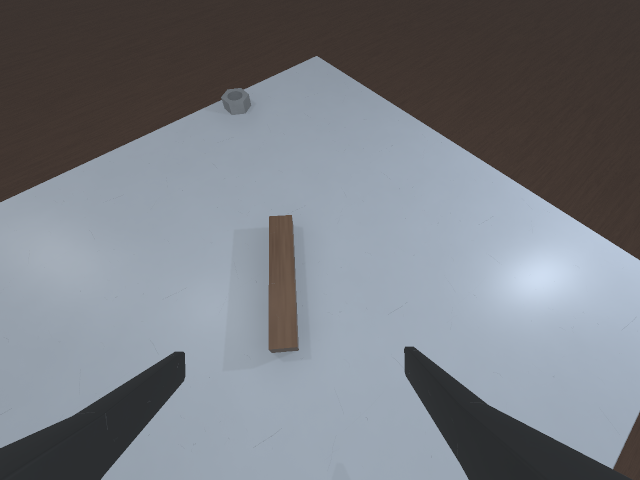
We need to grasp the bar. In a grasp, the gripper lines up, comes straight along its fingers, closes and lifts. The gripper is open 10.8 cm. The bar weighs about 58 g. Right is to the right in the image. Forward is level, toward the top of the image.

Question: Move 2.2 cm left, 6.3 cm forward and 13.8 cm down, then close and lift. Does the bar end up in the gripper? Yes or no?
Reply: Yes

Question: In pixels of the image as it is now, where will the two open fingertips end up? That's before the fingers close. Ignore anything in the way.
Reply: [233, 311] and [337, 309]

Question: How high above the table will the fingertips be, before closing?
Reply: 1.0 cm

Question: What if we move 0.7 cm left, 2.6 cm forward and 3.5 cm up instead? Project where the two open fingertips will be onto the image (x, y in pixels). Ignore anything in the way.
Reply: [150, 290] and [402, 286]

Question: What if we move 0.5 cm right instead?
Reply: [195, 364] and [414, 359]
